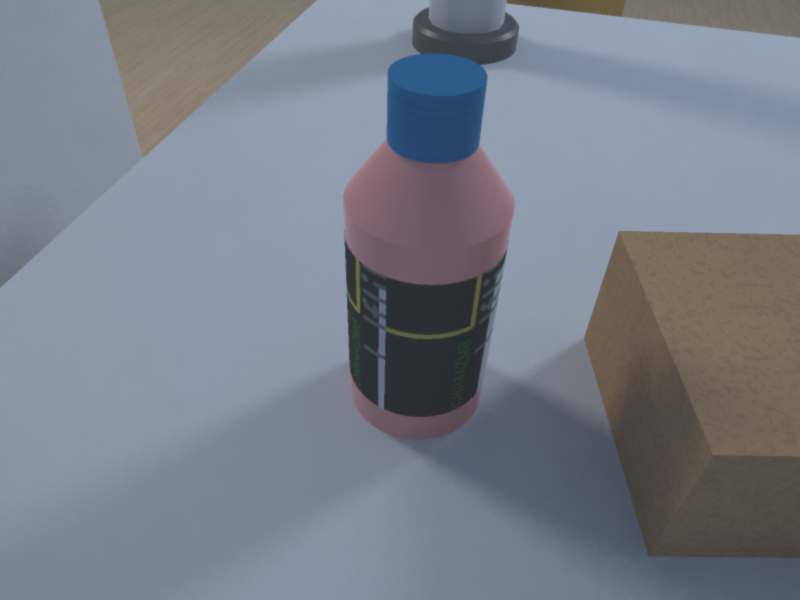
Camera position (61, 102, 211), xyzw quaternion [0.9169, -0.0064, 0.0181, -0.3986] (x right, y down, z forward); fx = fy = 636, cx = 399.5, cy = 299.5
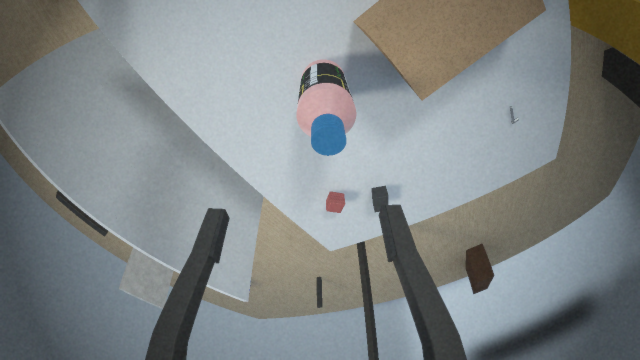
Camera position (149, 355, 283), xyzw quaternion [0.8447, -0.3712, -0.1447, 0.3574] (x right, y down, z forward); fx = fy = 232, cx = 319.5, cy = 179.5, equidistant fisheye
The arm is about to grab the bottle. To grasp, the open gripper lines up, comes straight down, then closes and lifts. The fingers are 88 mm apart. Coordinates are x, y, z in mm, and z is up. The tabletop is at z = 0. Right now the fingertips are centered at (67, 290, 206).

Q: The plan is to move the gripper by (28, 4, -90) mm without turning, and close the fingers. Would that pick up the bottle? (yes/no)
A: no

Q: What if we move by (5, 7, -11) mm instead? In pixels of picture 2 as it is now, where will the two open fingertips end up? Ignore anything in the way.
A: (225, 189) and (375, 185)

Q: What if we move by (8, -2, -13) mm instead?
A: (240, 191) and (387, 187)
